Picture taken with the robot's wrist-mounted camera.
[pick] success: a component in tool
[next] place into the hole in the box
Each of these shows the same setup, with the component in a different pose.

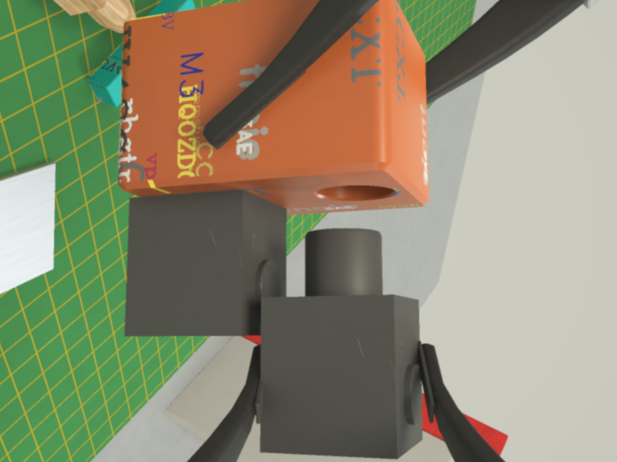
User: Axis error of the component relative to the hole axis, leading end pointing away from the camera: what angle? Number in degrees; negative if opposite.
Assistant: 0

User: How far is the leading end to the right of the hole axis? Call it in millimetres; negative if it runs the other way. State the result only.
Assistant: -3.1
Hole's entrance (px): (355, 193)
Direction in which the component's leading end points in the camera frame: [-0.01, -0.99, 0.15]

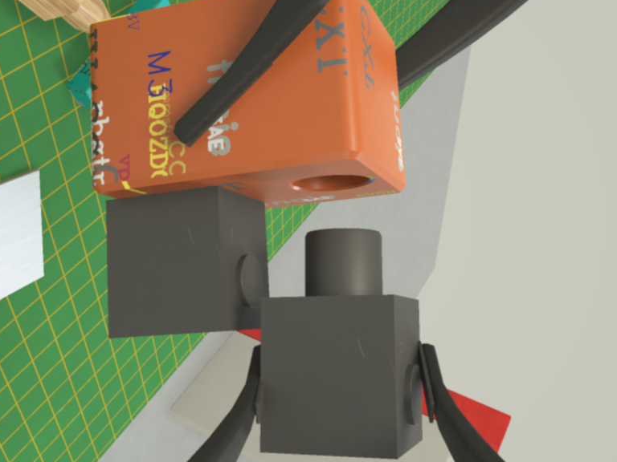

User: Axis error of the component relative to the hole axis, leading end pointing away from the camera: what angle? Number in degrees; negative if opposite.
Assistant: +1

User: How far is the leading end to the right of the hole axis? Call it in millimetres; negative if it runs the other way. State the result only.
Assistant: +2.3
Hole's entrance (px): (330, 183)
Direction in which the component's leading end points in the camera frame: [-0.01, -0.99, 0.15]

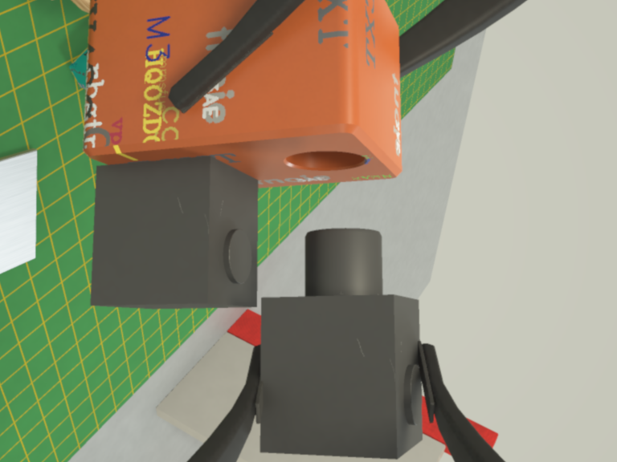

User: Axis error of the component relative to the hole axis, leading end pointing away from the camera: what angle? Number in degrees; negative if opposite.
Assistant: 0

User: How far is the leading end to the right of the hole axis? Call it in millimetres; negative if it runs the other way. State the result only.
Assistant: +4.2
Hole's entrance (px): (325, 161)
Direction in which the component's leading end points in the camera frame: [-0.01, -0.99, 0.15]

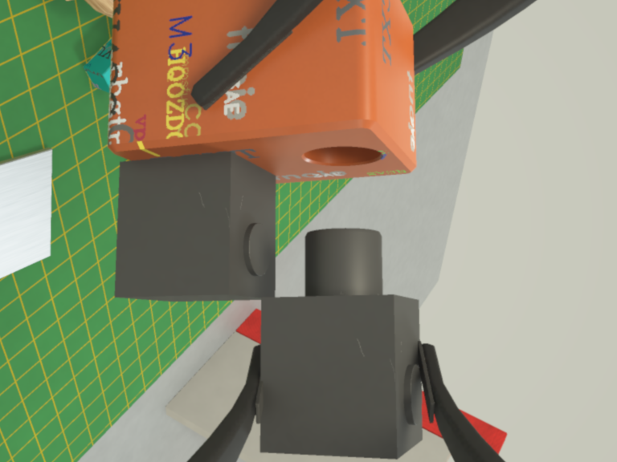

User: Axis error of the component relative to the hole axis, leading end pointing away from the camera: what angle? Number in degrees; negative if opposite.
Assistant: 0

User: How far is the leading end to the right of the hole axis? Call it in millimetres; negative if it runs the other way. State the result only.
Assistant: 0.0
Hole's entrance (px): (342, 156)
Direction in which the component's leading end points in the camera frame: [-0.01, -0.99, 0.15]

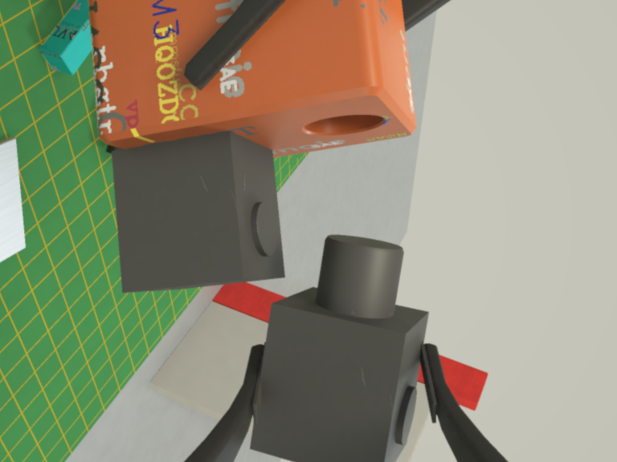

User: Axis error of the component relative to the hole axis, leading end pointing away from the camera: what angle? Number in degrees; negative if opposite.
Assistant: -10

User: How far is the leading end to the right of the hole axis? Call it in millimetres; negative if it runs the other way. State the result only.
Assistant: +1.9
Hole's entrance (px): (344, 125)
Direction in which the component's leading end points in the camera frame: [0.15, -0.98, -0.09]

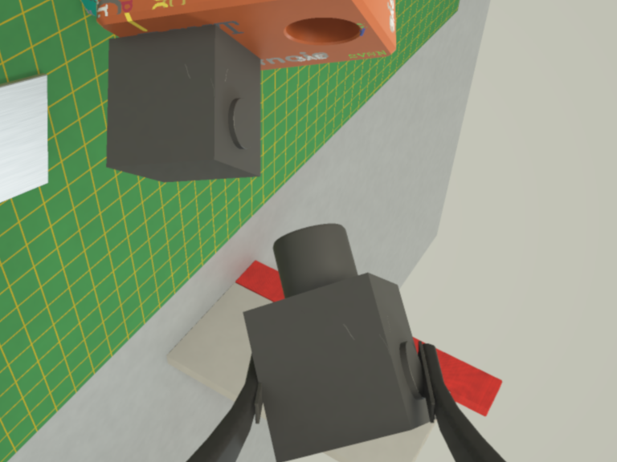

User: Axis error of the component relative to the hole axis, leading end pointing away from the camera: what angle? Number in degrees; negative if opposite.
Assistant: +11

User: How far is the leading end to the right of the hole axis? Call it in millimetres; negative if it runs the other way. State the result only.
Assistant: -4.0
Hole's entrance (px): (322, 32)
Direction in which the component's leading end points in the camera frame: [-0.24, -0.93, 0.27]

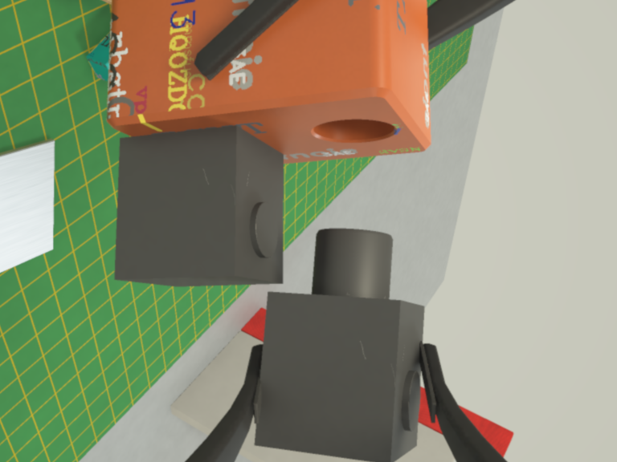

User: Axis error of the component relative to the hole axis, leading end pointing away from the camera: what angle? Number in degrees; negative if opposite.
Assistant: -1

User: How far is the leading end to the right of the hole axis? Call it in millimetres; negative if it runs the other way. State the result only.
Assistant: -0.1
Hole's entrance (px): (353, 131)
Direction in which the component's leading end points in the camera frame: [0.08, -0.99, 0.14]

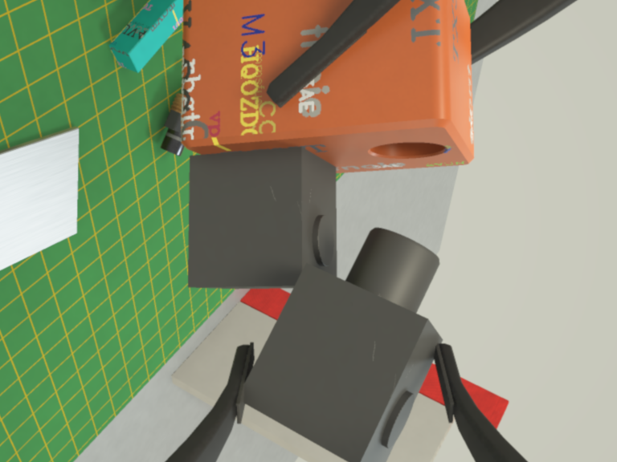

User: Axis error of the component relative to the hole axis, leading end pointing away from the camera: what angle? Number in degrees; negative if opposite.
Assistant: +8

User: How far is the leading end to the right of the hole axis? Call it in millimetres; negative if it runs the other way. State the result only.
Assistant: -0.9
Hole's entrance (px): (407, 150)
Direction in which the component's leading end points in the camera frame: [0.45, -0.88, 0.17]
